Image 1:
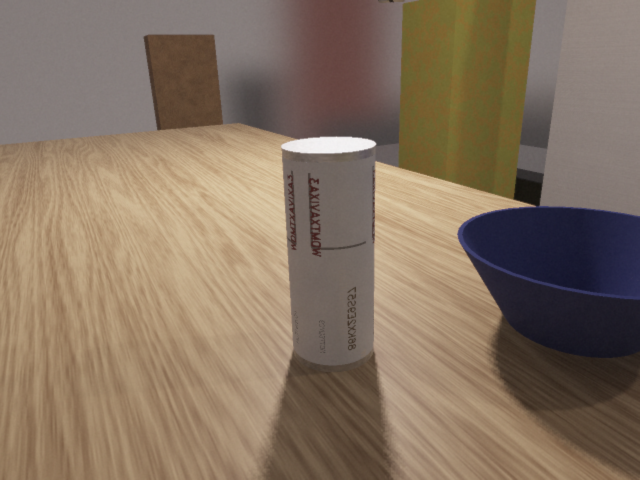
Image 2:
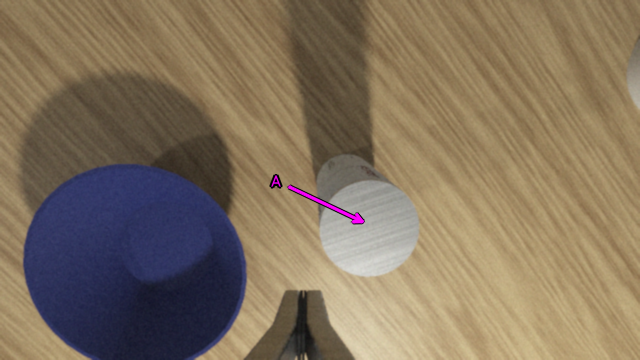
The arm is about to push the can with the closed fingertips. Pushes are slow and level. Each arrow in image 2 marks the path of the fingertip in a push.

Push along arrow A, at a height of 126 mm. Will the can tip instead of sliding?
Yes.
